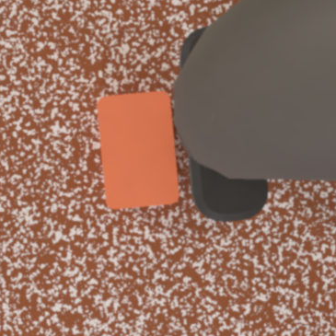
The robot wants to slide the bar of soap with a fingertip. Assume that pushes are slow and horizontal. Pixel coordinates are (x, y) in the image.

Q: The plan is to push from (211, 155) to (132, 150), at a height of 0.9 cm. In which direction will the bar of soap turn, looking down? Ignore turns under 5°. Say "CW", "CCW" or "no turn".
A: no turn
